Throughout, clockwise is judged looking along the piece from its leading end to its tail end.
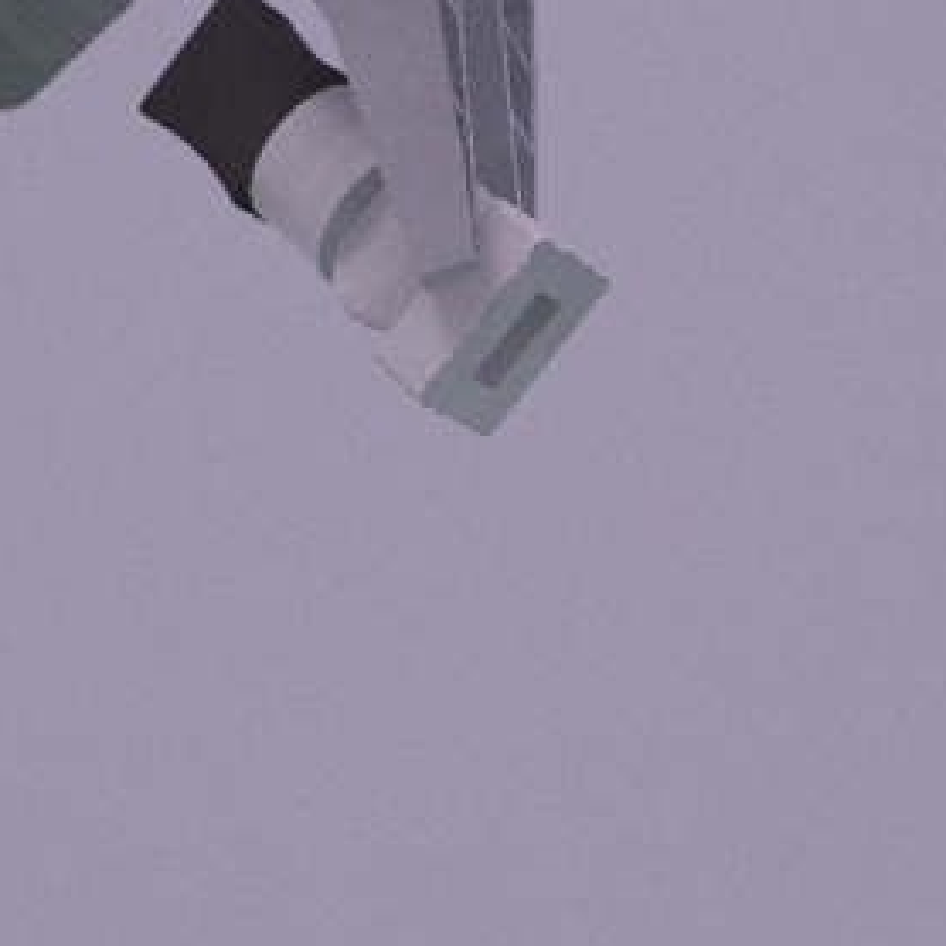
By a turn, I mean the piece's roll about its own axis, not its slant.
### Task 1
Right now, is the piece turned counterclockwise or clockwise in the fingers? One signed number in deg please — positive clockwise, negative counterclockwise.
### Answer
-16.5
